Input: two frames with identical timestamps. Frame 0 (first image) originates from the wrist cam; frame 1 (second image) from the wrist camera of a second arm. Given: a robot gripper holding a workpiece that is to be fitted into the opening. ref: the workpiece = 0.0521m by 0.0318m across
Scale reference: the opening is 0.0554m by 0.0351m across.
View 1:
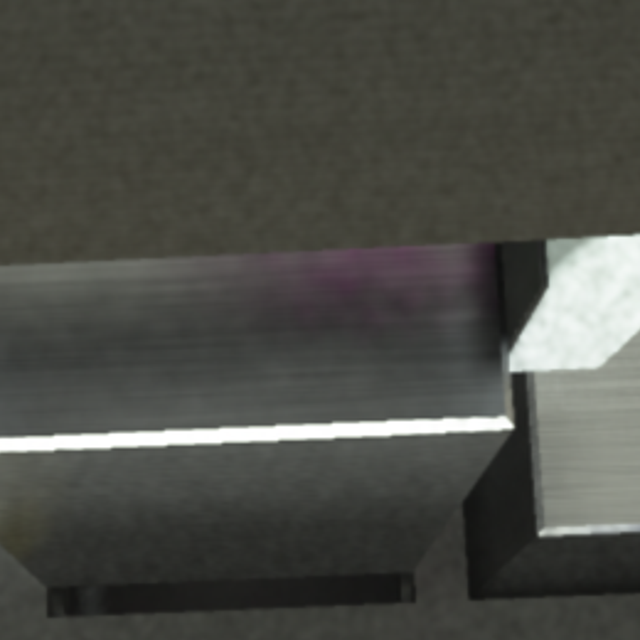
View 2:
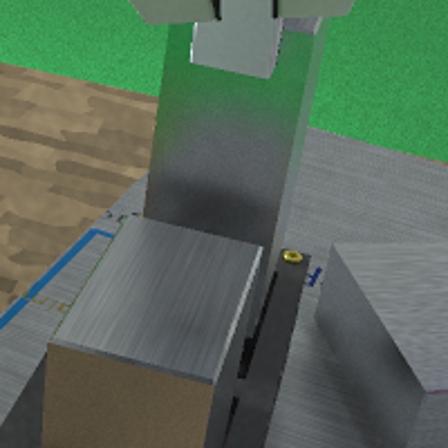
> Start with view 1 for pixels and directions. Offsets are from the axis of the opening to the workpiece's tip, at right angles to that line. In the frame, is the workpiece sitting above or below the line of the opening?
Above
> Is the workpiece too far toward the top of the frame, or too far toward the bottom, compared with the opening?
Too far toward the top
